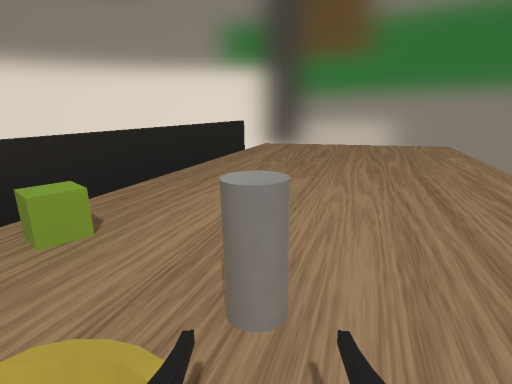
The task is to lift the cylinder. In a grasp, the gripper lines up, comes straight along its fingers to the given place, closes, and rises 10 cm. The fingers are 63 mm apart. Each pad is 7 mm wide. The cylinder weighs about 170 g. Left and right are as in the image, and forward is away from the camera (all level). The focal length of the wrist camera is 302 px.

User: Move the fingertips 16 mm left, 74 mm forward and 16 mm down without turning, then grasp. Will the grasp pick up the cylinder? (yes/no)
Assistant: no

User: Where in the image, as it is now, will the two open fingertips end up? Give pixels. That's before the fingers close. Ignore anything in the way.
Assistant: [193, 278] and [284, 278]

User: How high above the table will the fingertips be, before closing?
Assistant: 37 mm

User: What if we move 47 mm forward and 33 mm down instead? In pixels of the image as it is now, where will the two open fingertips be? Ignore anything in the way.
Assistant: [212, 326] and [314, 326]

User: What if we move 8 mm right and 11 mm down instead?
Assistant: [213, 356] and [353, 357]
